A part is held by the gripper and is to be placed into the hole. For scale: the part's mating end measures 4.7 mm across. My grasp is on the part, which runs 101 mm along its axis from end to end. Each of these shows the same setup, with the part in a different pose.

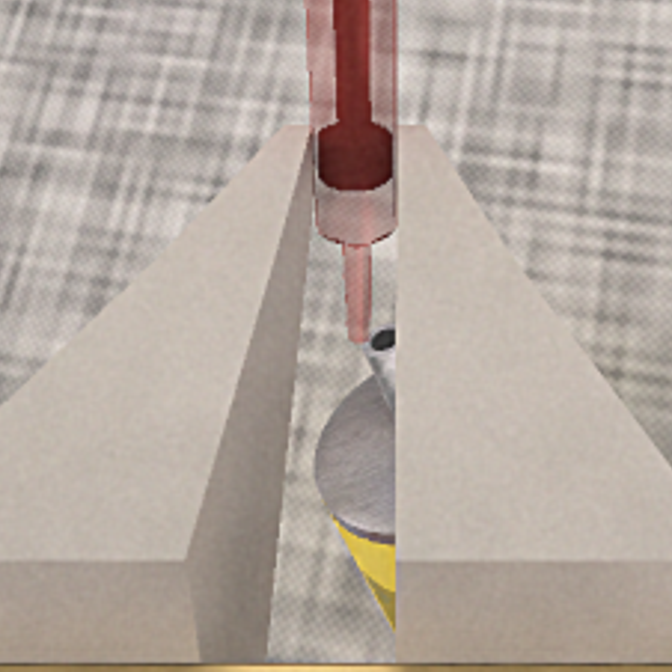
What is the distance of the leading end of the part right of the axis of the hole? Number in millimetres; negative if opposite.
-4
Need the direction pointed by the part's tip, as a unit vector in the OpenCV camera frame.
[0.00, 0.88, 0.48]

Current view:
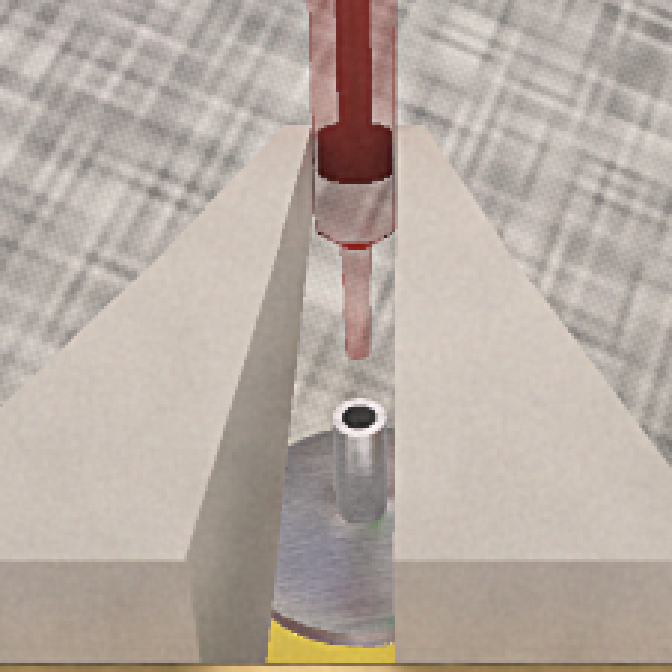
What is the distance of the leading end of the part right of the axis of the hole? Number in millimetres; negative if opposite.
0
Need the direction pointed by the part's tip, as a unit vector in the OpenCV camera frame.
[0.00, 0.94, 0.33]

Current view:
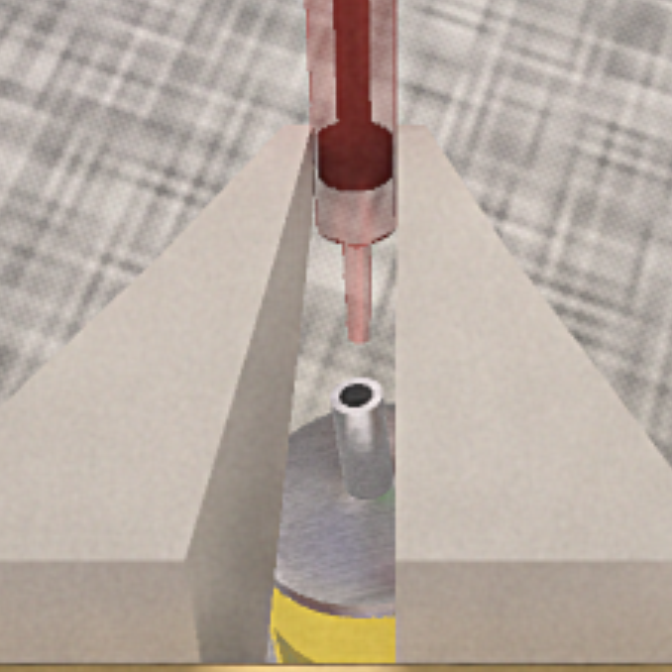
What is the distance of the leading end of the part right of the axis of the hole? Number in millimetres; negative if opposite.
2
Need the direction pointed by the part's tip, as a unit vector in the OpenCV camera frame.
[0.00, 0.88, 0.48]
